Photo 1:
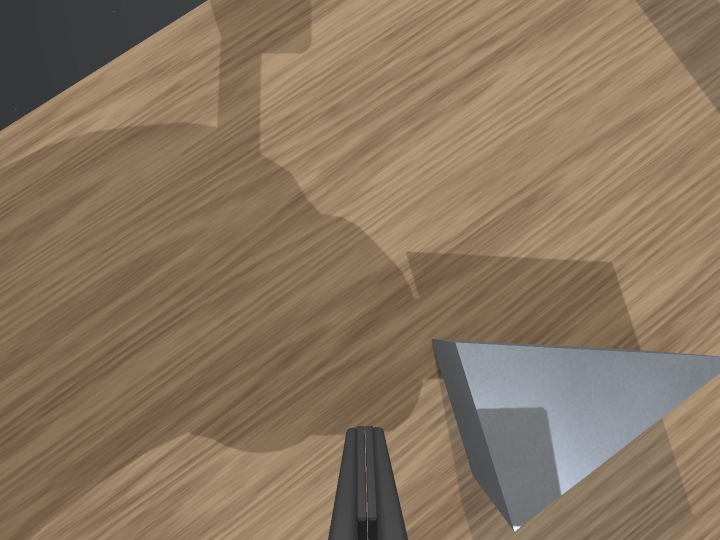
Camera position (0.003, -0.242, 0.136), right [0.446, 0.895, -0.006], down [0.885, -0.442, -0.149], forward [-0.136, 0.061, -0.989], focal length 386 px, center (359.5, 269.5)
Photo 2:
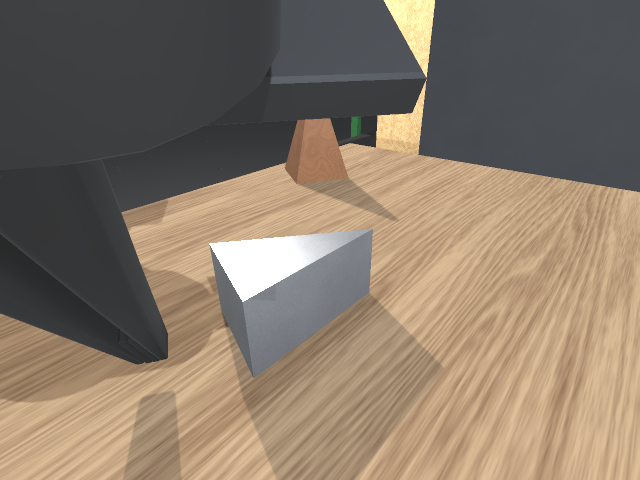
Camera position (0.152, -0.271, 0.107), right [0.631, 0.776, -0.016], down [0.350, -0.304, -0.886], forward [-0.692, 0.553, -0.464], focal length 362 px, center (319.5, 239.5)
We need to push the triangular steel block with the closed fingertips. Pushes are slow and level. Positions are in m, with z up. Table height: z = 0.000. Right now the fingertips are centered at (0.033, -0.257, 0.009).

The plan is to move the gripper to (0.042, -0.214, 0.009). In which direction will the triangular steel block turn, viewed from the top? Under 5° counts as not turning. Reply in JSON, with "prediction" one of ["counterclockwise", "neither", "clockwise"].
{"prediction": "neither"}

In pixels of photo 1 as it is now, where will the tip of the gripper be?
(497, 401)

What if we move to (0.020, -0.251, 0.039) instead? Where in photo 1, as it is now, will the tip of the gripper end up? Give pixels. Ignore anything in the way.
(360, 408)

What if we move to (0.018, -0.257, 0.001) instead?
(343, 386)

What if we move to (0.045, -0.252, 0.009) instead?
(394, 463)
